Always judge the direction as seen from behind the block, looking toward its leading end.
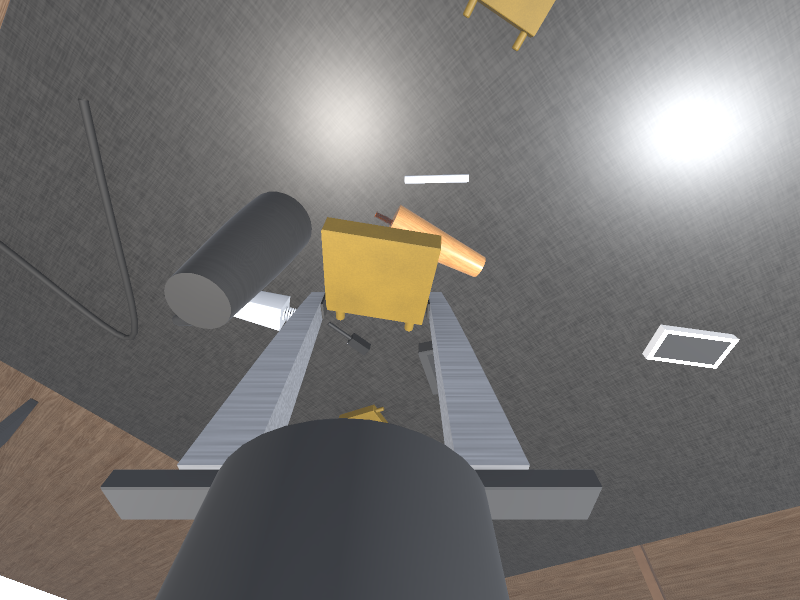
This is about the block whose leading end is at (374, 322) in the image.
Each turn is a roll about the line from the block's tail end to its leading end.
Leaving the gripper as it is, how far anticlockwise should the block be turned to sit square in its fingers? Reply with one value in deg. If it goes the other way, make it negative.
7
